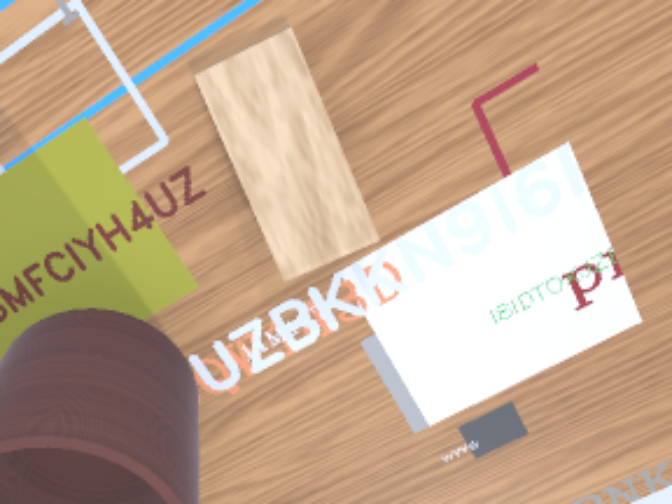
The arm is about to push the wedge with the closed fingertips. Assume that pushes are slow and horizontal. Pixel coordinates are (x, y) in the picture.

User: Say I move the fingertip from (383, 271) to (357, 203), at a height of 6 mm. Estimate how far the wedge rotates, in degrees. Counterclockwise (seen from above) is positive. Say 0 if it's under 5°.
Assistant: 16
